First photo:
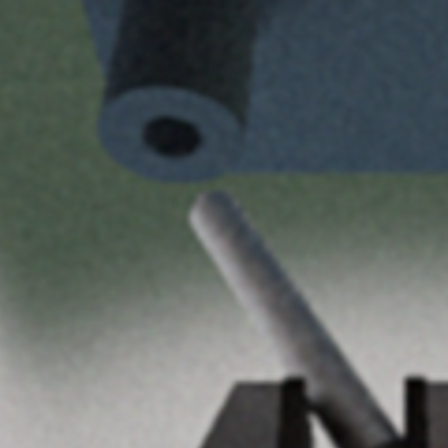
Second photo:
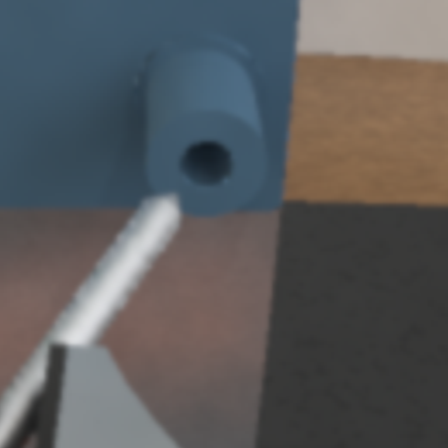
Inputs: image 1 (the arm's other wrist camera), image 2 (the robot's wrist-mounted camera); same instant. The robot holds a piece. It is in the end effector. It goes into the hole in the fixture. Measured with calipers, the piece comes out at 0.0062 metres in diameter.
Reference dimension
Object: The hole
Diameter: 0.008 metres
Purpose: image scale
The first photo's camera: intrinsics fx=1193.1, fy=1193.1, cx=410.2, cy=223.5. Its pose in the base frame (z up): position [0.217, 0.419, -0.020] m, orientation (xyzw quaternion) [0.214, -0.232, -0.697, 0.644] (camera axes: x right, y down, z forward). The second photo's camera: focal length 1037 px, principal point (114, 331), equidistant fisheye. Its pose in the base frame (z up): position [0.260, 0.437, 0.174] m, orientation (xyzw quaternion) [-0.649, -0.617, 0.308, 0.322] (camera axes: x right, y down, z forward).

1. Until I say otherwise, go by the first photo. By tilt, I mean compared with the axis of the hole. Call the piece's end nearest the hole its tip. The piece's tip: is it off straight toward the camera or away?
Away, by 23°.

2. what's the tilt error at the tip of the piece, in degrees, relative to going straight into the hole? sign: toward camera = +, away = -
-23°

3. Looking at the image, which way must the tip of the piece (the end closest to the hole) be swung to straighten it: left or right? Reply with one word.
right

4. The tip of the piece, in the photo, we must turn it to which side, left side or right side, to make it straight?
right

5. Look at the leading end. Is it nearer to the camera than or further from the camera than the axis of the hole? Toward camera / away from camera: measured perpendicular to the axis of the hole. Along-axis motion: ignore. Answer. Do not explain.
nearer

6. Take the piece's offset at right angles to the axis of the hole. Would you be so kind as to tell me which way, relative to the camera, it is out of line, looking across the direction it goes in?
Toward the camera

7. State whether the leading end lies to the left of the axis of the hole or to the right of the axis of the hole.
right
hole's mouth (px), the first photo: (171, 138)
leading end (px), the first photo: (204, 197)
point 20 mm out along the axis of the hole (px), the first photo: (151, 264)
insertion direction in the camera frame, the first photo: [0.00, -0.80, 0.60]
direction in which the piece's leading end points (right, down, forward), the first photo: [-0.46, -0.53, 0.71]
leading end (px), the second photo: (173, 197)
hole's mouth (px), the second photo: (206, 164)
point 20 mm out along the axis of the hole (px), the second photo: (213, 231)
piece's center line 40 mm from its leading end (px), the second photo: (29, 398)
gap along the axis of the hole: 10 mm
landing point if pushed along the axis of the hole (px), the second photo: (172, 165)
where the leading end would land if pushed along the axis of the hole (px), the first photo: (212, 136)

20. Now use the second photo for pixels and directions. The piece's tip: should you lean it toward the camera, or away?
away

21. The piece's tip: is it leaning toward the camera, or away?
toward
